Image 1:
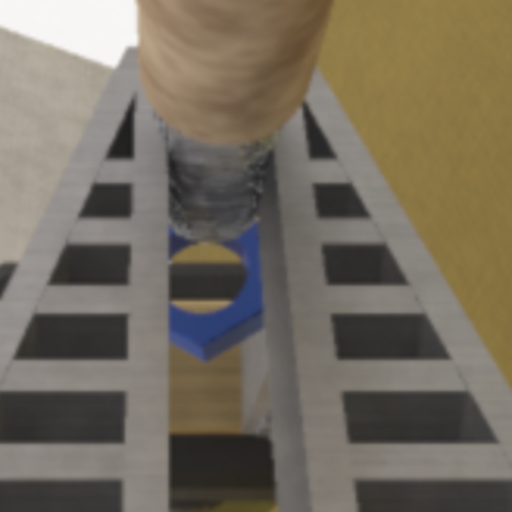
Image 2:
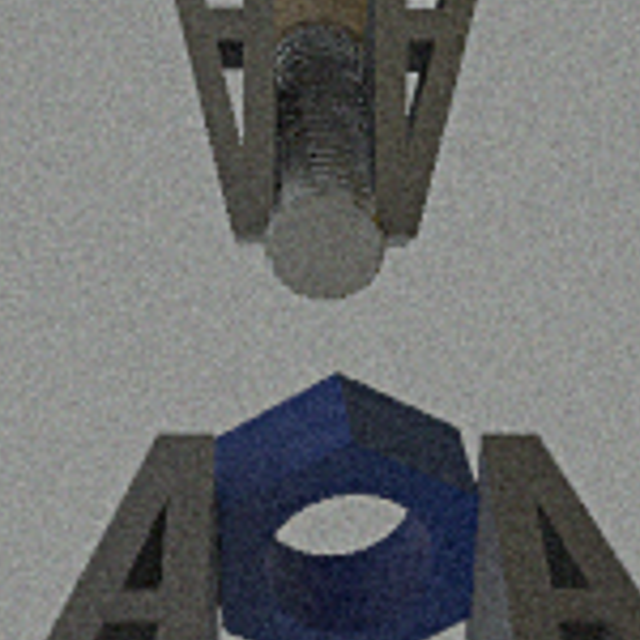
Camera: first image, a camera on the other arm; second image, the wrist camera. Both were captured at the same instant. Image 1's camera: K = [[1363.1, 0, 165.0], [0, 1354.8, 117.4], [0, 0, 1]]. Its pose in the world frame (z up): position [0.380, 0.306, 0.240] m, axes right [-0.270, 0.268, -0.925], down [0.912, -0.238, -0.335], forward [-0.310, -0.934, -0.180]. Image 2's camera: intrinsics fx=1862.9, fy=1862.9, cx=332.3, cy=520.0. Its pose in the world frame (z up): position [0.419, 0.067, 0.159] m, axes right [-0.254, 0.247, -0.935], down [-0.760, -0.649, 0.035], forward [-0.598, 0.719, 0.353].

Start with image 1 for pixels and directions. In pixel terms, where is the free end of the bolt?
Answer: (210, 194)
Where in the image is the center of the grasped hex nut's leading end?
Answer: (201, 267)
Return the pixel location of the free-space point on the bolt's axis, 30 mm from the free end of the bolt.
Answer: (201, 265)
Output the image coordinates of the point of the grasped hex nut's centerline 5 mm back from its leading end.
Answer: (203, 278)
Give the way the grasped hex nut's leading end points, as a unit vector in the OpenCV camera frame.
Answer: [-0.09, -0.37, -0.93]
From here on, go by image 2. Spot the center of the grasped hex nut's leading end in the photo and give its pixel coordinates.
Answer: (334, 489)
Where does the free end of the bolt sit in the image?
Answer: (325, 250)
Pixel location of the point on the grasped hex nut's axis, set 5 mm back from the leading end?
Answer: (343, 533)
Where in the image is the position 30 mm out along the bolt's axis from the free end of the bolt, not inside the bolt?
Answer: (334, 475)
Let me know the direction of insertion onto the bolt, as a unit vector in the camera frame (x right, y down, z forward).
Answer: [-0.02, -0.61, 0.79]
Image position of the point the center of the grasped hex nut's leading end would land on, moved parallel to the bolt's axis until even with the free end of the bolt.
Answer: (325, 251)
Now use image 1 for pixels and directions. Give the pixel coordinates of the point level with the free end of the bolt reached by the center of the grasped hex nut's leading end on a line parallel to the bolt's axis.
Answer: (209, 193)
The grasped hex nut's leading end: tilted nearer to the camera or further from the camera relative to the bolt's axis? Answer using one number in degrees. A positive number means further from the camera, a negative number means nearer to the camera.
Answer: 2
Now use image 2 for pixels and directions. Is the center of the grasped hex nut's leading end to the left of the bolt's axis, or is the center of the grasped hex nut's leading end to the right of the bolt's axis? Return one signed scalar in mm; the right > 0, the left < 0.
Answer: 0.0
